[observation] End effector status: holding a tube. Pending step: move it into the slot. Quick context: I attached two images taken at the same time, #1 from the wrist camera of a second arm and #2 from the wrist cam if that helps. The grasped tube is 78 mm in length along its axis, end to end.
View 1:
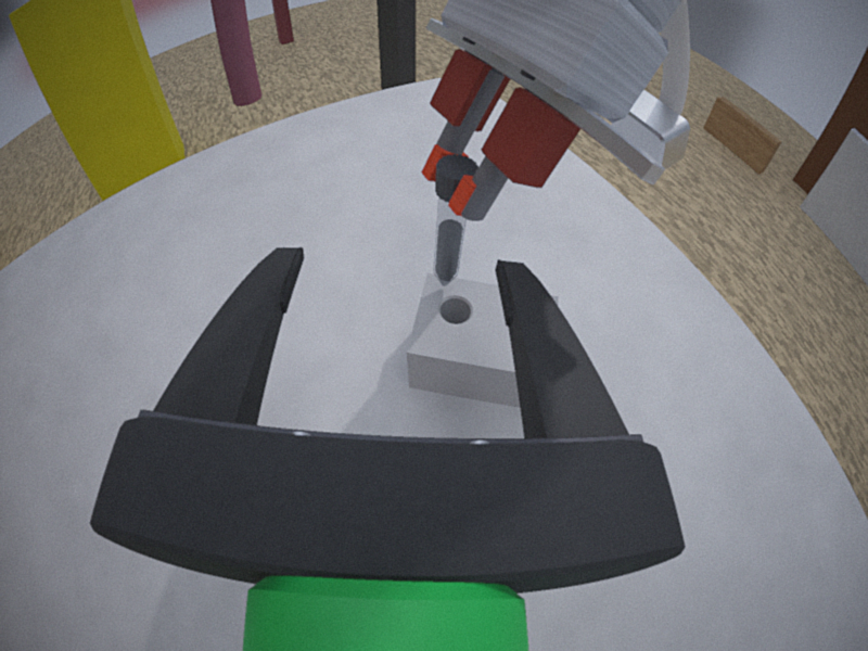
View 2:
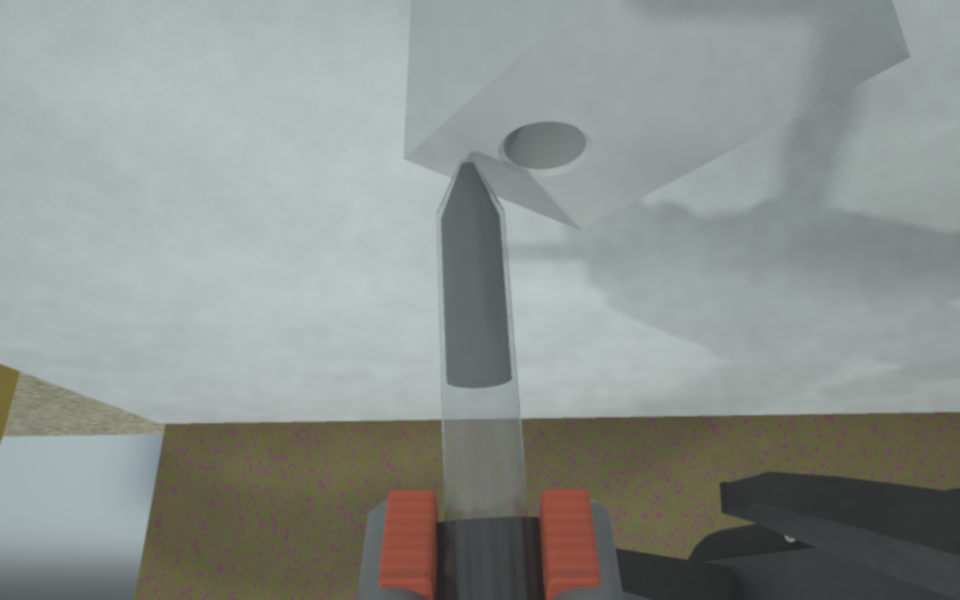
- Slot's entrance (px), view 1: [455, 309]
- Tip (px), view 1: [444, 283]
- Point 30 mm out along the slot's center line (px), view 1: [459, 273]
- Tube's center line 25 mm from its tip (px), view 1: [447, 253]
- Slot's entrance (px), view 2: [544, 150]
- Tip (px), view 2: [467, 162]
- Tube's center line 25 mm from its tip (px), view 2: [473, 281]
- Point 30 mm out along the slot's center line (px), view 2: [551, 291]
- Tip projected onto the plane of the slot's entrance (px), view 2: [467, 147]
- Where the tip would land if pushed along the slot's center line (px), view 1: [444, 287]
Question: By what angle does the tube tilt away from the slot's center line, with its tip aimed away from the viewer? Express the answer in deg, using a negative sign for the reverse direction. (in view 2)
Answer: 0
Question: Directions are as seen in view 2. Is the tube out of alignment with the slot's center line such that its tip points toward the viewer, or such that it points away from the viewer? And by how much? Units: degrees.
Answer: 0°
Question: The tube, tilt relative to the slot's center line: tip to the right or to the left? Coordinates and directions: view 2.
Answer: Left
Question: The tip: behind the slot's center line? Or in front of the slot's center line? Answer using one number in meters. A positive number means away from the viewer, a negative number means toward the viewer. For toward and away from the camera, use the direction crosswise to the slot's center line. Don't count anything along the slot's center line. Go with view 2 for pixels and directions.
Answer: -0.002
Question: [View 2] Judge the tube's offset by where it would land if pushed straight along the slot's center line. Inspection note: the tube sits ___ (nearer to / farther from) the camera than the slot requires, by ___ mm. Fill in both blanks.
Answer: Nearer to, 2 mm
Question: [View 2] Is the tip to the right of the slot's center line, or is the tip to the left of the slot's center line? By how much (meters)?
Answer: 0.015 m left
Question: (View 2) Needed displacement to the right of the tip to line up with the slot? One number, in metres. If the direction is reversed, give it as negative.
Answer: 0.015
